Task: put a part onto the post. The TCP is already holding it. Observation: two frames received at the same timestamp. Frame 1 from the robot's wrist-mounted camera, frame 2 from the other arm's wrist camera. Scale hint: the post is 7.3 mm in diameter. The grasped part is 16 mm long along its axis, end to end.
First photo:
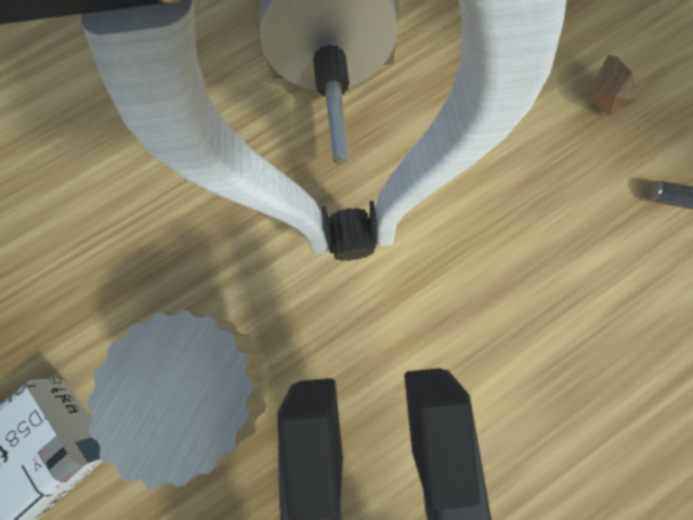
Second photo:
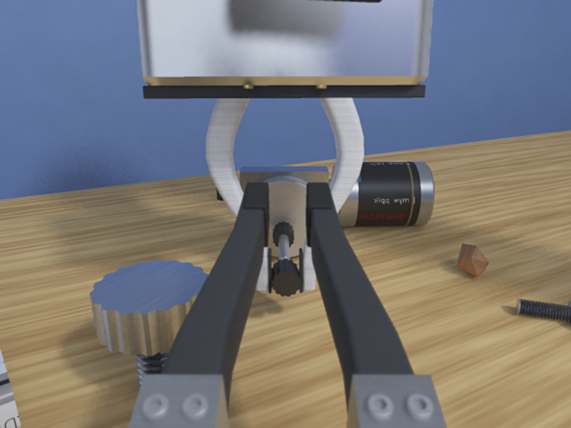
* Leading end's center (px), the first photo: [348, 216]
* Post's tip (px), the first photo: [341, 161]
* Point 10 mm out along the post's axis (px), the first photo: [343, 182]
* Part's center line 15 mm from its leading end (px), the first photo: [354, 253]
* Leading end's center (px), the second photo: [284, 270]
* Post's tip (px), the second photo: [284, 262]
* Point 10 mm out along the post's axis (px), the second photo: [284, 269]
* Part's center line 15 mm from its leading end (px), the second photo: [286, 283]
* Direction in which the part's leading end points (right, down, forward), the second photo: [-0.06, -0.32, 0.95]
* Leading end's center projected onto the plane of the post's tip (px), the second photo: [284, 250]
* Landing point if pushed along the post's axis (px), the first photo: [340, 150]
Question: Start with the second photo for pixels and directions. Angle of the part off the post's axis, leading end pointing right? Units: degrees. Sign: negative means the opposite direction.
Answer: -2
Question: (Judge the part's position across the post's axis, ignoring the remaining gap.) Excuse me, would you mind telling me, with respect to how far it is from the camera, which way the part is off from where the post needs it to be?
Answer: Too near the camera
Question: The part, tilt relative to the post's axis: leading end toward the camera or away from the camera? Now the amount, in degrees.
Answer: 0°
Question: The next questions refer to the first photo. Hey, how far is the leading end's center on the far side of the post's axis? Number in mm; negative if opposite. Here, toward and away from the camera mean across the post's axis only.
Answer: -8.2
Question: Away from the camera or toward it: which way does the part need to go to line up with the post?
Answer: away
